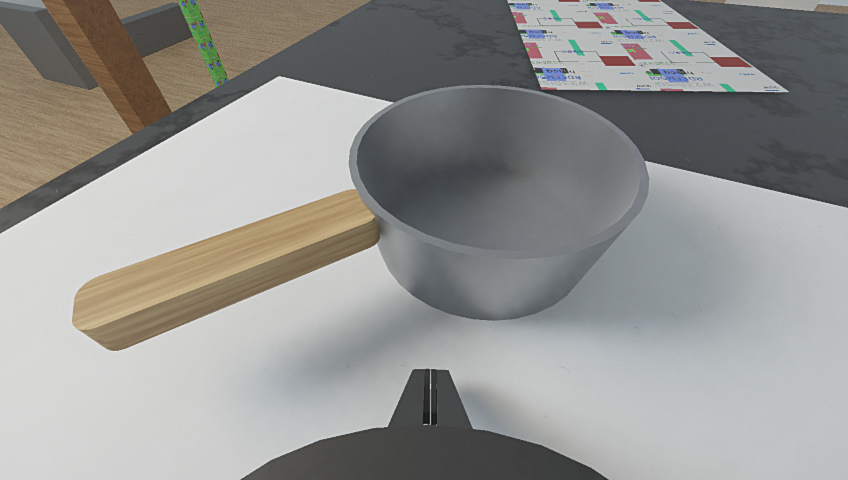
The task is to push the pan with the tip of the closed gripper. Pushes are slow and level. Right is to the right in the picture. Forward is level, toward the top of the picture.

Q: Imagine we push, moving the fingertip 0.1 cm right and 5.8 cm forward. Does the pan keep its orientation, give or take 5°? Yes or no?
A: No

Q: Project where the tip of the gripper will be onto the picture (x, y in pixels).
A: [430, 256]

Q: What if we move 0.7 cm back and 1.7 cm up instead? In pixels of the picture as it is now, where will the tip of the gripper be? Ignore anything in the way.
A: [431, 373]

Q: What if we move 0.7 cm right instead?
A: [449, 373]
